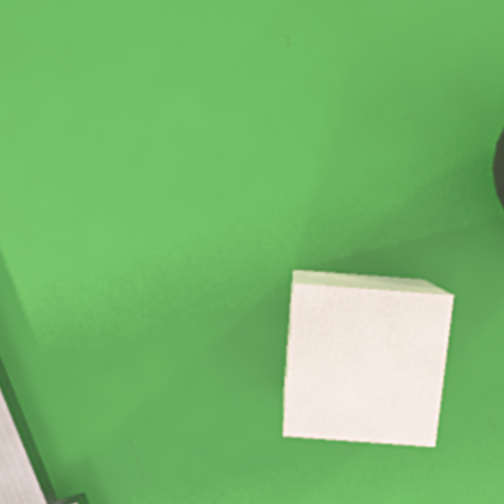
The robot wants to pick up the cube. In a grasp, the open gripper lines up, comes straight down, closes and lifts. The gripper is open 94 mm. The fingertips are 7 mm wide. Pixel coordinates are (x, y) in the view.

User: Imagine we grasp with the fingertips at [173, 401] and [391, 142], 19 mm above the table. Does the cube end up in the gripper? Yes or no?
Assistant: No
